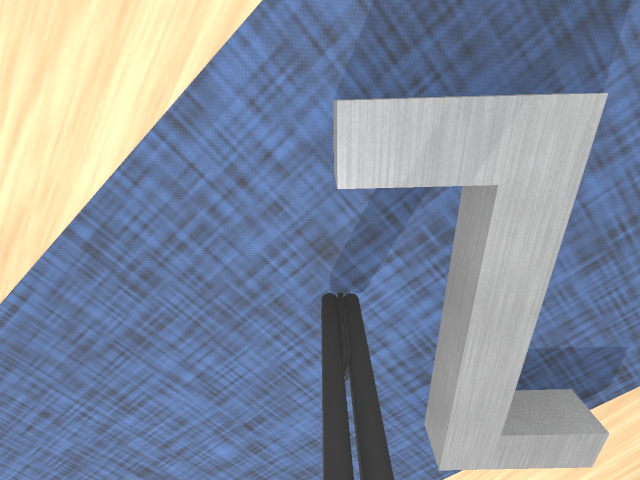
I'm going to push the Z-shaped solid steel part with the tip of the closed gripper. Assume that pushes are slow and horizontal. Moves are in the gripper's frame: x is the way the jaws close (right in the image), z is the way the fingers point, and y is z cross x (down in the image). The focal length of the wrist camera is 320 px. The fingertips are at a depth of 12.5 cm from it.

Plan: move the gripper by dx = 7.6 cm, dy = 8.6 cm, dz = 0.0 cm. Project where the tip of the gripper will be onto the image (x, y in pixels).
[480, 448]

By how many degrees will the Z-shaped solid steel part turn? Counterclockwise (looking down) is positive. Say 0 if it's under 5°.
13
